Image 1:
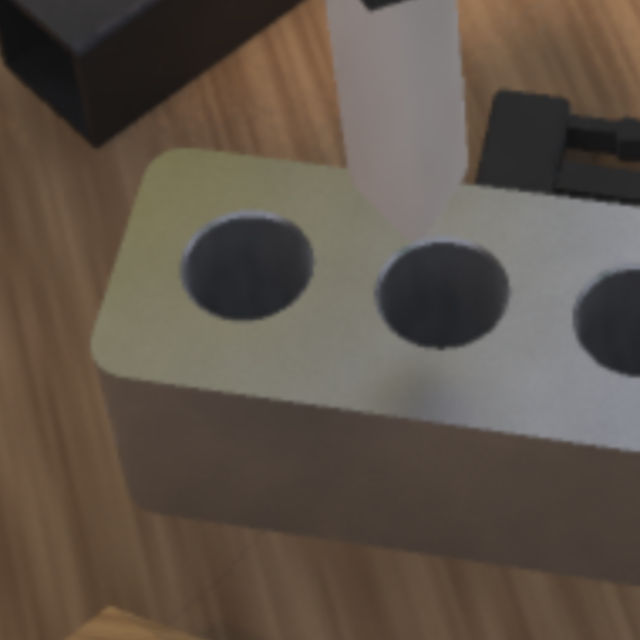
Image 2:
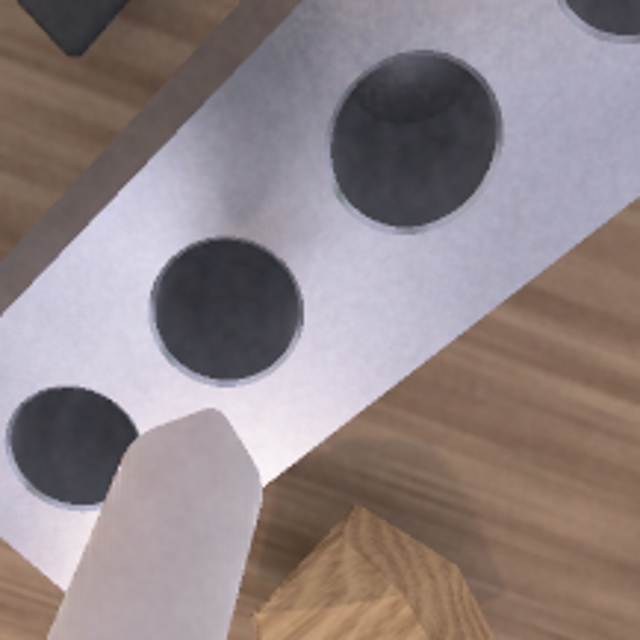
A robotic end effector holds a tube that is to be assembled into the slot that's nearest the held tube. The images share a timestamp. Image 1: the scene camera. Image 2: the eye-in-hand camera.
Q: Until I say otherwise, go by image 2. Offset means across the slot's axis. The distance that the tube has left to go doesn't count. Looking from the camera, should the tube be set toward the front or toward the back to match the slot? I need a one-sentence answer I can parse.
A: It should be set toward the front.
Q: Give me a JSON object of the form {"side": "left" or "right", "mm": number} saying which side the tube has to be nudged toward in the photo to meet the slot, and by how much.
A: {"side": "left", "mm": 1.1}
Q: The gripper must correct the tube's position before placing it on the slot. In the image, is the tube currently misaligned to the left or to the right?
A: To the right
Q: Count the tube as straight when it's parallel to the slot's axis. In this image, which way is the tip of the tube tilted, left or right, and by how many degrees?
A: Right, 4 degrees
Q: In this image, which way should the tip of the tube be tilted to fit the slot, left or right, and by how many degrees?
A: Left, 4 degrees
